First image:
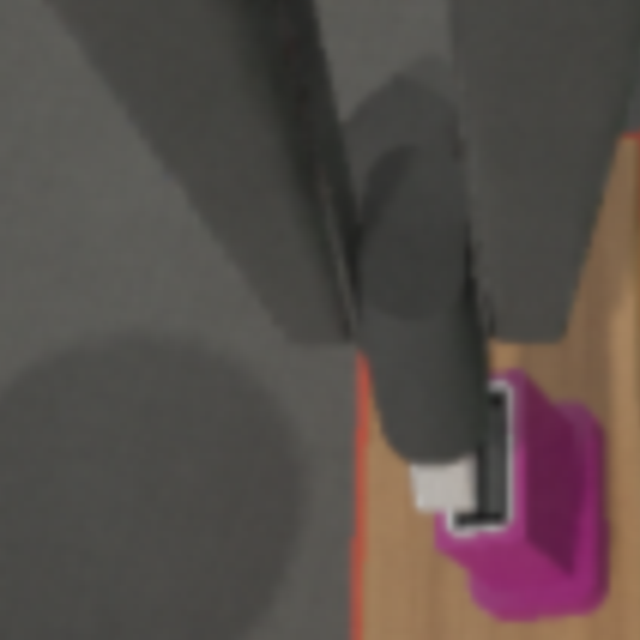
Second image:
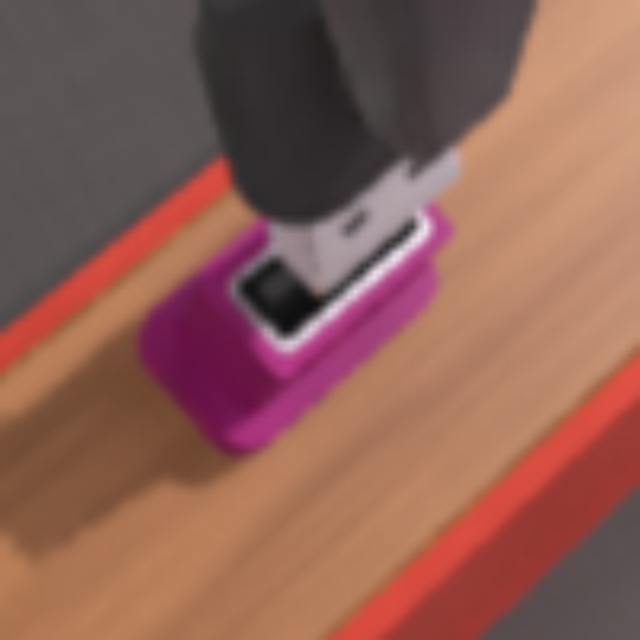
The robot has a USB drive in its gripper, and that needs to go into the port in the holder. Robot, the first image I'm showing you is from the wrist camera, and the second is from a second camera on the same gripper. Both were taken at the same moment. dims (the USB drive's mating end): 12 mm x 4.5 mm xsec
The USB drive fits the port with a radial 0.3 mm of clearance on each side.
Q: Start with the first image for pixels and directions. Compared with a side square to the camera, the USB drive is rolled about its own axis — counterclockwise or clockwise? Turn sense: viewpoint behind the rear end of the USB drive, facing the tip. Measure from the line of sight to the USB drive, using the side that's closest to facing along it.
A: clockwise
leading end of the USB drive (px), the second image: (368, 213)
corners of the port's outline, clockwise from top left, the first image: (452, 394), (507, 386), (507, 524), (451, 531)
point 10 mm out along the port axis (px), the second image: (362, 214)
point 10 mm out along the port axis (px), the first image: (434, 417)
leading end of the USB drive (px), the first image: (448, 444)
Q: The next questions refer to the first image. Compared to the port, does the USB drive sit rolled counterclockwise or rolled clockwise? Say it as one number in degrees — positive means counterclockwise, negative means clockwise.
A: 0
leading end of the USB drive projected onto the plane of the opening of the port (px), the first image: (480, 473)
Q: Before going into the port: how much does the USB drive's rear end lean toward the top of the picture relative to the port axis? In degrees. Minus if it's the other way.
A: 5
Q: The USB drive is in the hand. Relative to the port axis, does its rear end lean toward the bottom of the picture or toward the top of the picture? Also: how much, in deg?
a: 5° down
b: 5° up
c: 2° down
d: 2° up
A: b
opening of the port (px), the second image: (330, 257)
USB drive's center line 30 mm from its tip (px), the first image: (417, 247)
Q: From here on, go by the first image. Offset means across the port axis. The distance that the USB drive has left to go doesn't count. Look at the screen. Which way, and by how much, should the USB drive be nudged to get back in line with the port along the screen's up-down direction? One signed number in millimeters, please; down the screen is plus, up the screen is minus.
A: -1.4 mm
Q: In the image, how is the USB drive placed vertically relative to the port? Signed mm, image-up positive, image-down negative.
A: -1.4 mm
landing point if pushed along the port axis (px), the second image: (344, 243)
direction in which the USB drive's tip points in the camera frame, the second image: [0.01, 0.42, 0.91]
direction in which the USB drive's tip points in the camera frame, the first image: [0.01, 0.42, 0.91]
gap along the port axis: 7.2 mm
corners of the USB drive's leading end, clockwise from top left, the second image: (272, 251), (413, 129), (462, 174), (322, 298)
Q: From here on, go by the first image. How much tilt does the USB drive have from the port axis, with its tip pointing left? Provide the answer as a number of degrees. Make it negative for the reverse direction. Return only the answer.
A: 18
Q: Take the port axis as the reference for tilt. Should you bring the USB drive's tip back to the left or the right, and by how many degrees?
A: The right, 18°
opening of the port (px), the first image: (479, 458)
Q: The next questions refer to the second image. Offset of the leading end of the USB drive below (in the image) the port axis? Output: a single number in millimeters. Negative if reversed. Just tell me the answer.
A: -1.0
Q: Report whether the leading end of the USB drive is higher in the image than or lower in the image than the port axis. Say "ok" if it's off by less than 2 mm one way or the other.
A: ok
